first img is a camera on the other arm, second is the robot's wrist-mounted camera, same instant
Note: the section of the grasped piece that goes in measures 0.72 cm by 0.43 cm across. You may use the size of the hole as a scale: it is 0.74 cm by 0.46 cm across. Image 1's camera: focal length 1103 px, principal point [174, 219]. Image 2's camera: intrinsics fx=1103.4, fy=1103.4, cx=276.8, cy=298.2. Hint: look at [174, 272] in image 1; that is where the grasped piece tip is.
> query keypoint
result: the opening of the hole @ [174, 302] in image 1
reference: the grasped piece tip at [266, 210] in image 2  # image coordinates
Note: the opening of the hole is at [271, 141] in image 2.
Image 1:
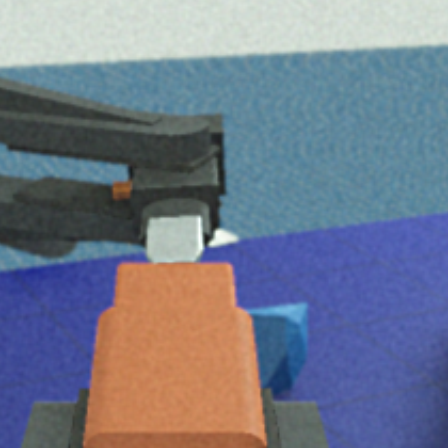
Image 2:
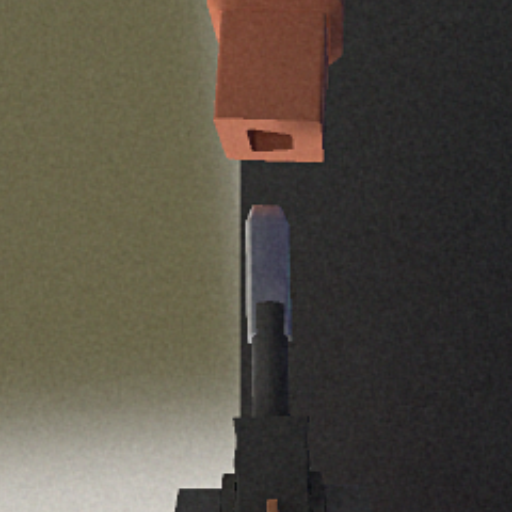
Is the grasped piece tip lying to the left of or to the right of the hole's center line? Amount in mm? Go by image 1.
0 mm

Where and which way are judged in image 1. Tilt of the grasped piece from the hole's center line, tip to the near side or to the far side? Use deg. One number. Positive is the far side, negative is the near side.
-4

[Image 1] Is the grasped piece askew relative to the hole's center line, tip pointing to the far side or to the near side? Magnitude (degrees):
near side, 4 deg

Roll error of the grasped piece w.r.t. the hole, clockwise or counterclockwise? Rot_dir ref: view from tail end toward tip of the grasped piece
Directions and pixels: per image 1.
clockwise
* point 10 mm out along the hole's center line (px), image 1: [174, 262]
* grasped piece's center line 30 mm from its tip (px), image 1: [175, 189]
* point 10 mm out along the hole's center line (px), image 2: [265, 235]
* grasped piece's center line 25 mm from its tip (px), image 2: [271, 458]
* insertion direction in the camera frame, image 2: [0.06, -0.98, 0.17]
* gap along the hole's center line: 7 mm
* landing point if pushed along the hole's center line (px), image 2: [271, 141]
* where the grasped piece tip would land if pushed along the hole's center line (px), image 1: [174, 302]
